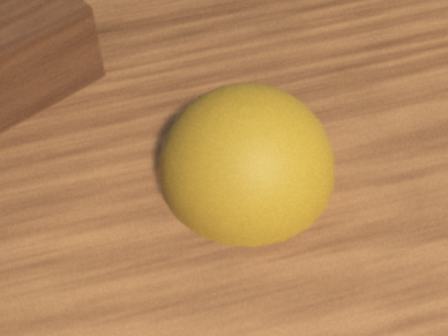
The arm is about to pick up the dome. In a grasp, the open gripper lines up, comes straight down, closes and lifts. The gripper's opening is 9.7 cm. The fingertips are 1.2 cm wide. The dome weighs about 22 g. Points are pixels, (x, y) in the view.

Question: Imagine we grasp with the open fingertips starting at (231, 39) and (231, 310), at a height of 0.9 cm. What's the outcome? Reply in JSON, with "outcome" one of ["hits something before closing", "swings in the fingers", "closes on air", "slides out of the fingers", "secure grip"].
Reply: {"outcome": "secure grip"}
